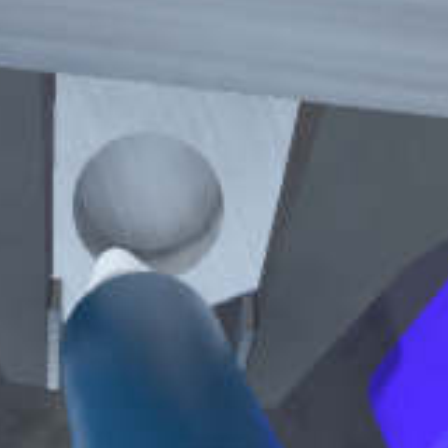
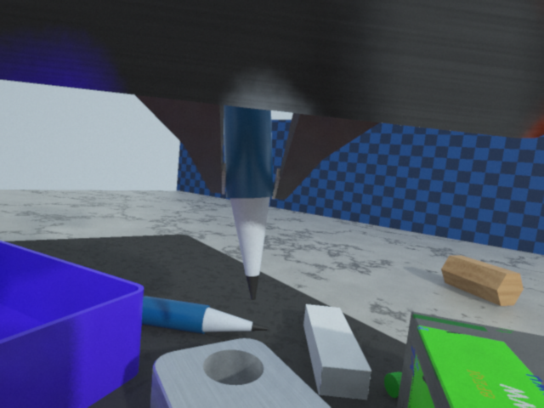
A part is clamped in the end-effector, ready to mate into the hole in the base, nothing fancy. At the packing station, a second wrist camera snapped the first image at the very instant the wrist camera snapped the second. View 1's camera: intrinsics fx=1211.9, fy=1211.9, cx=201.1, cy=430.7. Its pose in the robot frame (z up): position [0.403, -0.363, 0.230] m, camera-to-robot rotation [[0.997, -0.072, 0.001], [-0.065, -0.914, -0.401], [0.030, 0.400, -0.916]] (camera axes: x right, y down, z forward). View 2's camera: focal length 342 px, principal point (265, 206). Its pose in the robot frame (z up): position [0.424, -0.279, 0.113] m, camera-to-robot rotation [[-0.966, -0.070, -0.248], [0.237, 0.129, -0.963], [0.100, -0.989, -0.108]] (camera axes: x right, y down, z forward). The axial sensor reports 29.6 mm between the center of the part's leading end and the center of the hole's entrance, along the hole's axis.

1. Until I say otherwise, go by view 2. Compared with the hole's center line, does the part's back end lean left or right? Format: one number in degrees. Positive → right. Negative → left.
-7.3

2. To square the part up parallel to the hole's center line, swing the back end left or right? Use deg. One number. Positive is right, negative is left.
7.3
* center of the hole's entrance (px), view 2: (233, 365)
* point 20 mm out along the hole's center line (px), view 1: (146, 239)
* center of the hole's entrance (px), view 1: (148, 208)
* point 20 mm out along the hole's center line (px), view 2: (238, 319)
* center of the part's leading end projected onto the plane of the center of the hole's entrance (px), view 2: (246, 367)
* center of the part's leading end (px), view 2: (253, 299)
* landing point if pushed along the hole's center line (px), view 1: (116, 199)
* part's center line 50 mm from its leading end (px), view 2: (249, 174)

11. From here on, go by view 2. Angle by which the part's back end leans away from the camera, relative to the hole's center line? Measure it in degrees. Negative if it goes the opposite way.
0.3

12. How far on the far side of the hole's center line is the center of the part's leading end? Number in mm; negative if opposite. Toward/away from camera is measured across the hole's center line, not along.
-1

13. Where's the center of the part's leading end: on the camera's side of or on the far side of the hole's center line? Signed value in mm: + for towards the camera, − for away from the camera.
1
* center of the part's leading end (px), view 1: (109, 246)
